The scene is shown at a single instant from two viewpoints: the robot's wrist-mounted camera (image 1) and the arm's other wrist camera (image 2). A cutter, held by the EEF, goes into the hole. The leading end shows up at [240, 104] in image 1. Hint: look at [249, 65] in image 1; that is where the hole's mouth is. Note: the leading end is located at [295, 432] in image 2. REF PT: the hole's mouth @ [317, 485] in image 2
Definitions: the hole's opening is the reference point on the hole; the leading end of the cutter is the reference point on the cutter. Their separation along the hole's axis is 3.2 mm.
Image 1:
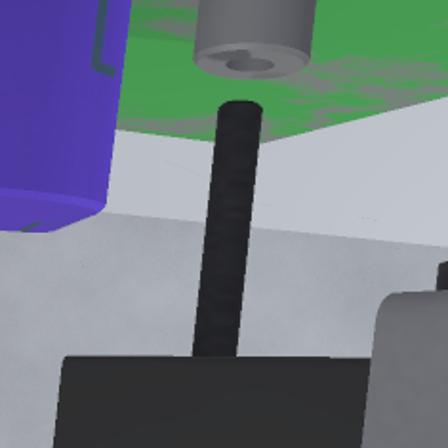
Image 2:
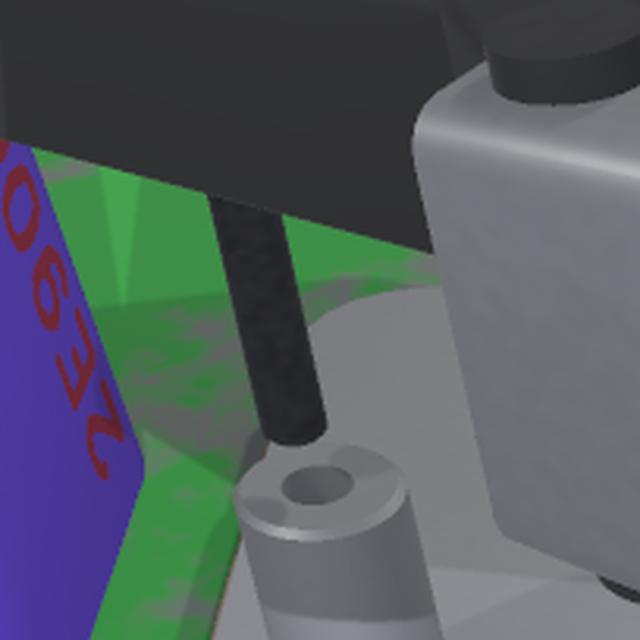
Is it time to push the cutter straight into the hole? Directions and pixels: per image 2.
Yes. It's lined up and straight, so slide it straight in.
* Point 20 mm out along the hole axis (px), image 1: [223, 308]
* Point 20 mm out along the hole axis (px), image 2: [235, 155]
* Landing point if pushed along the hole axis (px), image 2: [308, 482]
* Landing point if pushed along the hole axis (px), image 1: [245, 66]
